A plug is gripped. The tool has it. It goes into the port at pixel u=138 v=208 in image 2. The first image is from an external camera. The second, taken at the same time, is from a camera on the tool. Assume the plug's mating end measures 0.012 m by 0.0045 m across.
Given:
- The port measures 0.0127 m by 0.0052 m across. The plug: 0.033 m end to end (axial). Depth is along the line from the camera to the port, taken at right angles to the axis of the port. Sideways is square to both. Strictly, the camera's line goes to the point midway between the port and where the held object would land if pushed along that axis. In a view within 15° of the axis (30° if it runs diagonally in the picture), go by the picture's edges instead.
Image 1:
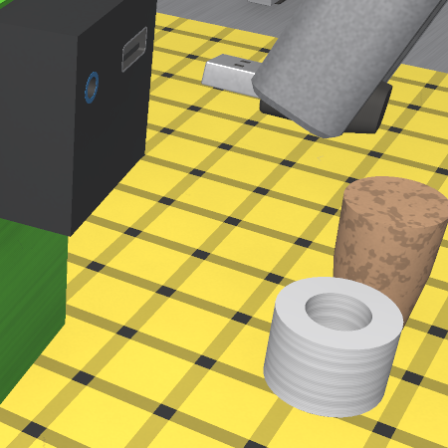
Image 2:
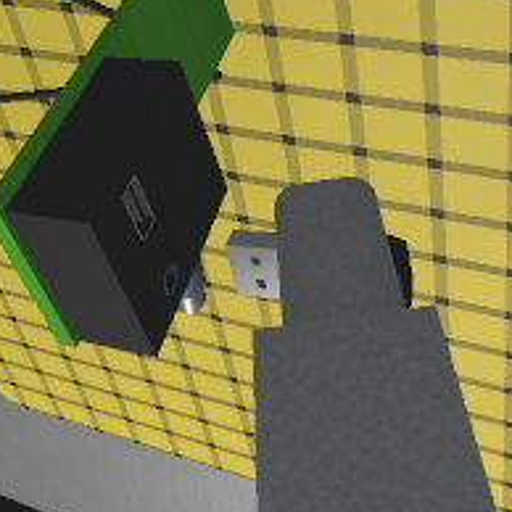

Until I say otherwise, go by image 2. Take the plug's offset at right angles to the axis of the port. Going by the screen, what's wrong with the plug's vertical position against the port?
It's low
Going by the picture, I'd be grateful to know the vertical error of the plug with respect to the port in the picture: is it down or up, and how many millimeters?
Down, 7.3 mm
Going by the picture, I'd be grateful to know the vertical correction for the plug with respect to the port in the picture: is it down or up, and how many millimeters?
Up, 7.3 mm
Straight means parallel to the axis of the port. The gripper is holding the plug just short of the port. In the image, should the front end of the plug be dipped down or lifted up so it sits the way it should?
up
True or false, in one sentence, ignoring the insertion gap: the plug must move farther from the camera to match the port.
False, it must not move farther from the camera.
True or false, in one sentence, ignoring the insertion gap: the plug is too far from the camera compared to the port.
True, it is too far from the camera.
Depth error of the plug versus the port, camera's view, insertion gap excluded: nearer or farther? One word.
farther
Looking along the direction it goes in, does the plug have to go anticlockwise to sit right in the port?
Yes
